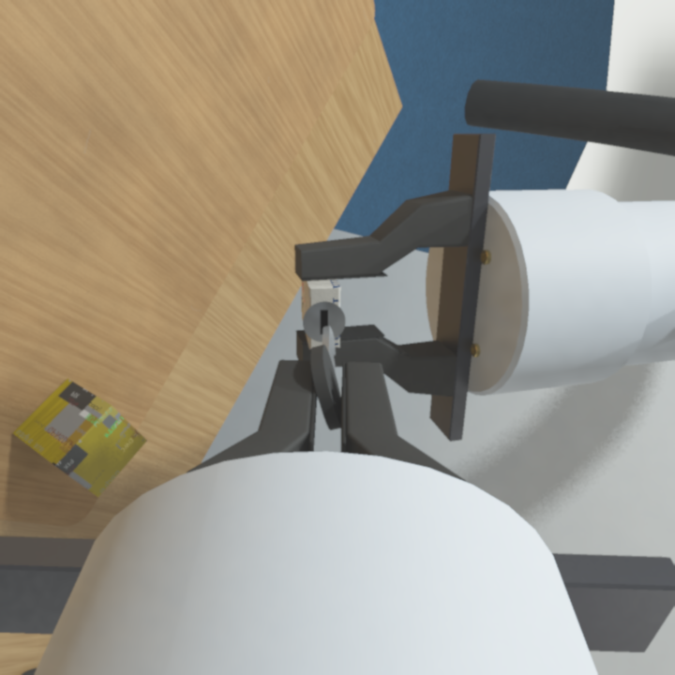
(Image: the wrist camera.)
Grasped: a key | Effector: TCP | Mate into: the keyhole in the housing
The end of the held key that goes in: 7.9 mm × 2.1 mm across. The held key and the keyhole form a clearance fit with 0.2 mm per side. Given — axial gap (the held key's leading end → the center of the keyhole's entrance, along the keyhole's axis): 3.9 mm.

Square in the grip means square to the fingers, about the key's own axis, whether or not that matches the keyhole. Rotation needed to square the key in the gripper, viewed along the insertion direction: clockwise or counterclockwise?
Clockwise
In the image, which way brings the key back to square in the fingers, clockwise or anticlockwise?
clockwise
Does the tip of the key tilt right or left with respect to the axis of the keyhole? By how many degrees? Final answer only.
right, 8°
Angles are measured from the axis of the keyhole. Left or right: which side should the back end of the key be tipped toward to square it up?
Right
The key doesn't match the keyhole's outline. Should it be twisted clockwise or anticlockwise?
clockwise
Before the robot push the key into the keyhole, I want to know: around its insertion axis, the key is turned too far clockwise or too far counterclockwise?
Too far counterclockwise
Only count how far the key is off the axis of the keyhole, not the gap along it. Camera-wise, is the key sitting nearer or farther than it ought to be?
farther
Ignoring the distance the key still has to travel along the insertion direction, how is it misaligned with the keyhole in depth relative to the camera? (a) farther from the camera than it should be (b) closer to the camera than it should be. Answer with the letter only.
a
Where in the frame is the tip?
(329, 334)
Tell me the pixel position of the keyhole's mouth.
(324, 322)
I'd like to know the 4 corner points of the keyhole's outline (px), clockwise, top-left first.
(320, 309), (328, 309), (328, 334), (320, 334)
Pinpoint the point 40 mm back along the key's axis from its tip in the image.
(327, 391)
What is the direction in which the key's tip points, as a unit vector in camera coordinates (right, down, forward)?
[0.01, -0.36, 0.93]
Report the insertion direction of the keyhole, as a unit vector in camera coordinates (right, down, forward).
[-0.13, -0.36, 0.93]
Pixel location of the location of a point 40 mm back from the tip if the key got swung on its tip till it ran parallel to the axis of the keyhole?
(350, 390)
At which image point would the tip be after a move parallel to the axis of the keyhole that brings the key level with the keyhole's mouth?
(328, 330)
